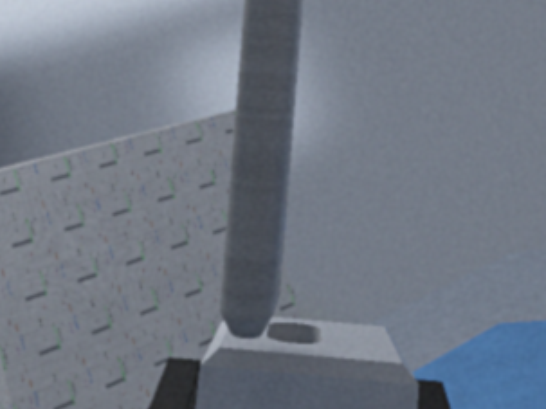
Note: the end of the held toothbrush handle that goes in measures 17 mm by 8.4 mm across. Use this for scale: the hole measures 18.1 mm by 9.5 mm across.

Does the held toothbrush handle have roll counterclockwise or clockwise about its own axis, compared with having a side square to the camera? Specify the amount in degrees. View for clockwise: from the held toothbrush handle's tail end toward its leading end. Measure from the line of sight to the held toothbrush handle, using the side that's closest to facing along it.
clockwise, 6.2°
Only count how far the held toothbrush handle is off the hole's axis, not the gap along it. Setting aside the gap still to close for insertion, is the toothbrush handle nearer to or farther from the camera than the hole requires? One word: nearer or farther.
nearer
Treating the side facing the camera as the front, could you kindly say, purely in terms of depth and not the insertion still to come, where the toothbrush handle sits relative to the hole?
In front of it
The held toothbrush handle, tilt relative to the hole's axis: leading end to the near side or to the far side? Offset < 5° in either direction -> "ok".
far side
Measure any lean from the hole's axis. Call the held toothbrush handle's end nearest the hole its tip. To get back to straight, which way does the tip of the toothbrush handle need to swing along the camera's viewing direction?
Toward the camera
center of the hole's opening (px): (294, 332)
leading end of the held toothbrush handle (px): (248, 326)
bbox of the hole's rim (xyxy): [266, 322, 322, 343]
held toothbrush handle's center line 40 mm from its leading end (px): (268, 72)
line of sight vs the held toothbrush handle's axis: 69.4°
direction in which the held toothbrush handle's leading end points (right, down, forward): [-0.08, 1.00, 0.00]
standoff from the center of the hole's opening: 0.3 cm
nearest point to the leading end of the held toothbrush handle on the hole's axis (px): (296, 313)
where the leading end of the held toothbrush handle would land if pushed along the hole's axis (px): (246, 347)
